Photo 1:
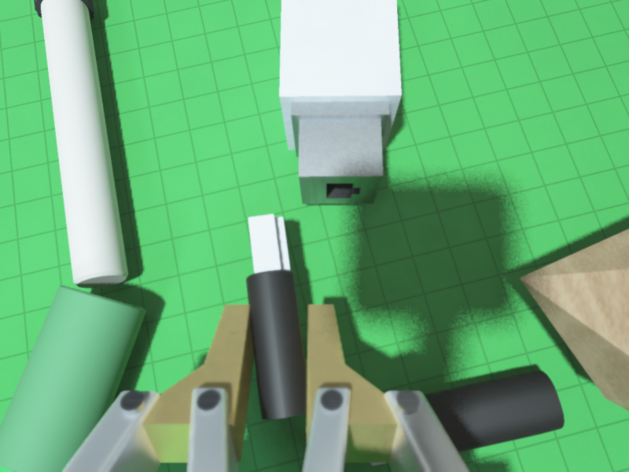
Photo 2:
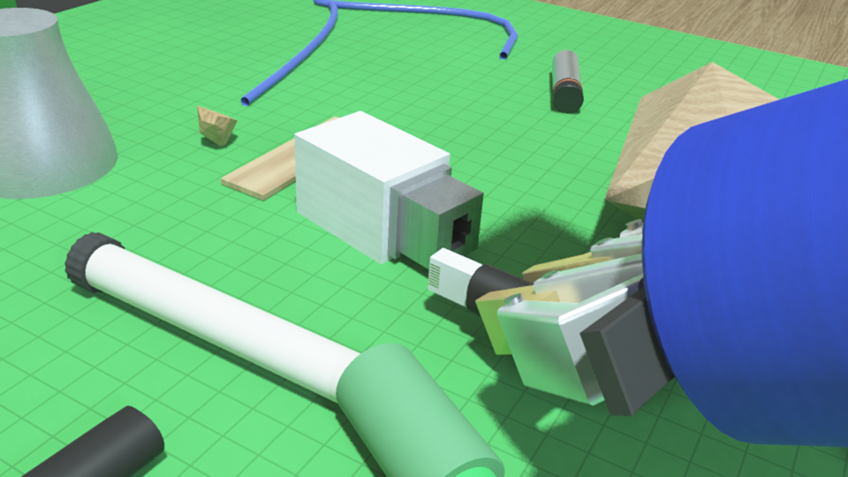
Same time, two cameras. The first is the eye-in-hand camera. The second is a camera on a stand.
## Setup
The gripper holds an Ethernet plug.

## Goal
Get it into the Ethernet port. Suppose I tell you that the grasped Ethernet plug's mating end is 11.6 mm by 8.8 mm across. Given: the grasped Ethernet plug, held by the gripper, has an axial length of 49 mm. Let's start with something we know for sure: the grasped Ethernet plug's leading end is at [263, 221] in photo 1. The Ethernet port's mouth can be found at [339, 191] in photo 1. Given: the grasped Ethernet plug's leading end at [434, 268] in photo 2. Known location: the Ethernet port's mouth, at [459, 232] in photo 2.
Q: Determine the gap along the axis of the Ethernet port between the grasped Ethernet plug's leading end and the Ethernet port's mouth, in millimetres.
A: 8.6 mm

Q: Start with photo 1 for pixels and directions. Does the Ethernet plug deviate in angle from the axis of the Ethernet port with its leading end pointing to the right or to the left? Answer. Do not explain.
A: left

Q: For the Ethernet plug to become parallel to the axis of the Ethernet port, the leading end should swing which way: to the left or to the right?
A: right

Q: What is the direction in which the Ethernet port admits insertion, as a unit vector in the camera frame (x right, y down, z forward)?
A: [0.00, -0.97, 0.25]

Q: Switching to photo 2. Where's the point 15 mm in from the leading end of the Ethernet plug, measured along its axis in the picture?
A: [476, 287]

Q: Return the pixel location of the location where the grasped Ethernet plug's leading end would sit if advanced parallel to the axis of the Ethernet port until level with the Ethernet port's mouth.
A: [414, 256]

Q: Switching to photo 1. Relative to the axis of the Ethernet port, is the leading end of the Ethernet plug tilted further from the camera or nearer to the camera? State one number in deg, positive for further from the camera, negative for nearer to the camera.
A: 1

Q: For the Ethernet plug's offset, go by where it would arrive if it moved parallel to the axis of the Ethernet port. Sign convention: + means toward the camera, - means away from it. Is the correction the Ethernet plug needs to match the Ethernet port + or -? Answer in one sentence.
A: The correction is +.

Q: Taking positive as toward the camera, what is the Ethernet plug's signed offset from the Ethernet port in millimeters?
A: -1.0 mm

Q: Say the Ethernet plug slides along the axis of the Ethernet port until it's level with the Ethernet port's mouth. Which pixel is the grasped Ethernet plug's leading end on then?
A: [264, 191]

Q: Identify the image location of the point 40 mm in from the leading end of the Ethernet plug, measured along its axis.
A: [281, 374]

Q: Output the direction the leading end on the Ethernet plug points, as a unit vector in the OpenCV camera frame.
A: [-0.14, -0.95, 0.26]

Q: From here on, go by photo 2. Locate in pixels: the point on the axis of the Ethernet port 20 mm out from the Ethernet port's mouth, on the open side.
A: [507, 258]

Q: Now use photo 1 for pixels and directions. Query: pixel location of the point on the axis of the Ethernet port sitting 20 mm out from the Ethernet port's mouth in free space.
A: [340, 262]

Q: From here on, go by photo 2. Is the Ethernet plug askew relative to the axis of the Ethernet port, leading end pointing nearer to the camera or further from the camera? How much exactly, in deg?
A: nearer, 6°

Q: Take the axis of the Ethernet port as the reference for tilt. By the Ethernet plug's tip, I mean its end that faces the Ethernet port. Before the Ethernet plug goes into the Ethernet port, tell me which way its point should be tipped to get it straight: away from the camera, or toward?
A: Away
